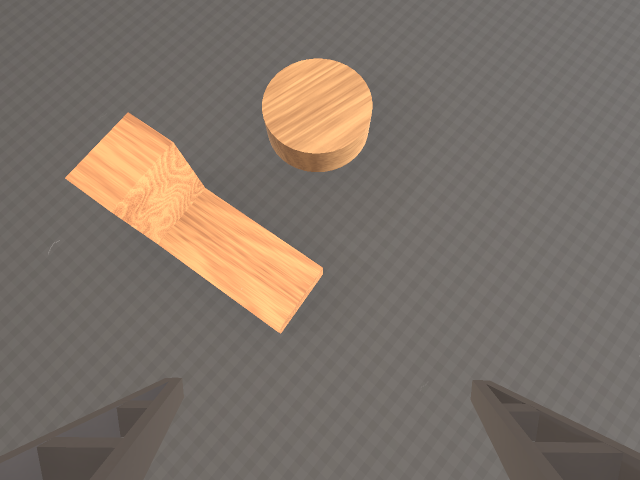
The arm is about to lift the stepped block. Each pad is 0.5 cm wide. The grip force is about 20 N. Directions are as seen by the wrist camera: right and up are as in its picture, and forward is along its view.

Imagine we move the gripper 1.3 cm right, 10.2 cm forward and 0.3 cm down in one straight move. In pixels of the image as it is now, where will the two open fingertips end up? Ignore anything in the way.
(283, 314) and (416, 315)

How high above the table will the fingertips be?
2.1 cm

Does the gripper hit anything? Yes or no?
No

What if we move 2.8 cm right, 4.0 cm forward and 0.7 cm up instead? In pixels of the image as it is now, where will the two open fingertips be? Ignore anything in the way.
(314, 320) and (512, 321)

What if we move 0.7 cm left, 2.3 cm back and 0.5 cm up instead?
(94, 407) and (484, 411)

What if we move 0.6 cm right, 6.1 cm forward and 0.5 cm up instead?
(255, 313) and (425, 314)
